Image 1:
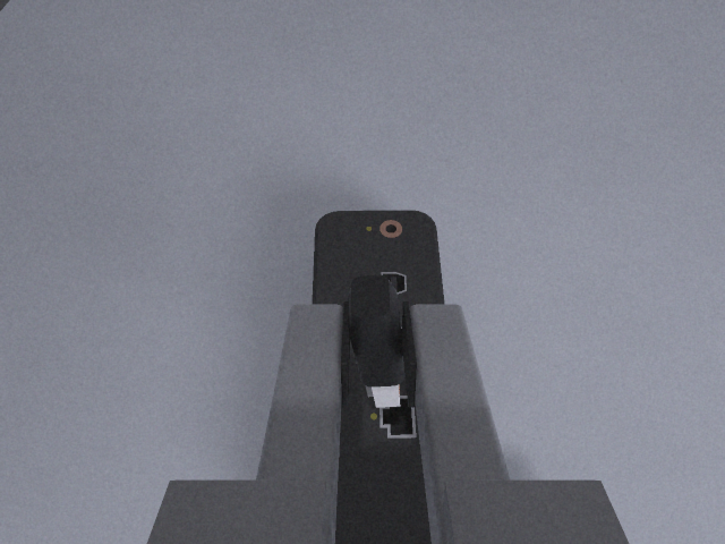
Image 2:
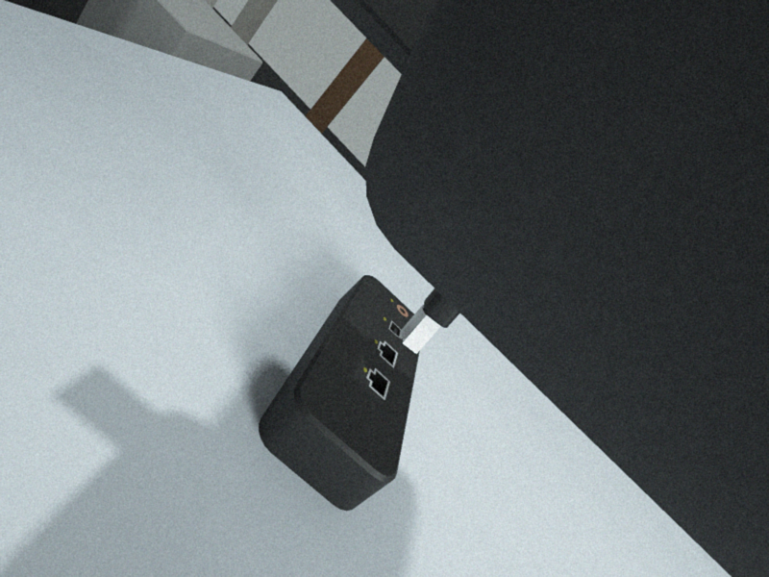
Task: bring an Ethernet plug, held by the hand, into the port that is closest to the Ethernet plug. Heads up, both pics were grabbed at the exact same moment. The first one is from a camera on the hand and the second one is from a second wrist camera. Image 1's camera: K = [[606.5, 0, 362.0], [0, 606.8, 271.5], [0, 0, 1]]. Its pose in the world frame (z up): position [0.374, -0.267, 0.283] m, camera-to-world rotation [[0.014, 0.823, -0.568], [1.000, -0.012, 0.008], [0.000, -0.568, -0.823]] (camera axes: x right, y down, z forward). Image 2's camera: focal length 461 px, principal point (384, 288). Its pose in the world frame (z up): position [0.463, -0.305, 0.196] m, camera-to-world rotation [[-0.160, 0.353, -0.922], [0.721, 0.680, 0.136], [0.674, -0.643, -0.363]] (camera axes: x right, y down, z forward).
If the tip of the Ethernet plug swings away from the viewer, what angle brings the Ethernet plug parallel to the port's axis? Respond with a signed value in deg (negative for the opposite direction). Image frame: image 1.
3
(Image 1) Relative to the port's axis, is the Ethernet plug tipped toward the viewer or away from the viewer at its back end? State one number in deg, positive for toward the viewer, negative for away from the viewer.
-3
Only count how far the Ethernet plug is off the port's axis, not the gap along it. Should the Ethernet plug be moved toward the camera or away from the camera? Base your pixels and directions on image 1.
away from the camera
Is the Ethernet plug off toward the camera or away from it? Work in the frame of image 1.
toward
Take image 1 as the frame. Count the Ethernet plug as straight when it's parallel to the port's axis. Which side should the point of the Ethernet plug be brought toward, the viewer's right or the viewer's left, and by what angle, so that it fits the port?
The viewer's left, 7°
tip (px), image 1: (387, 388)
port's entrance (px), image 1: (400, 416)
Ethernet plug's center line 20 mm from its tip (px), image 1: (380, 351)
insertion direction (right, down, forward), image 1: [0.00, 0.57, 0.82]
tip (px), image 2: (410, 342)
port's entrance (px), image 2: (379, 383)
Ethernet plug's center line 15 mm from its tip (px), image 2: (434, 314)
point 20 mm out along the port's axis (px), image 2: (414, 354)
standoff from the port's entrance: 23.1 mm
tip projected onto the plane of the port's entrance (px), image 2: (370, 376)
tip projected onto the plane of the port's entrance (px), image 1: (385, 418)
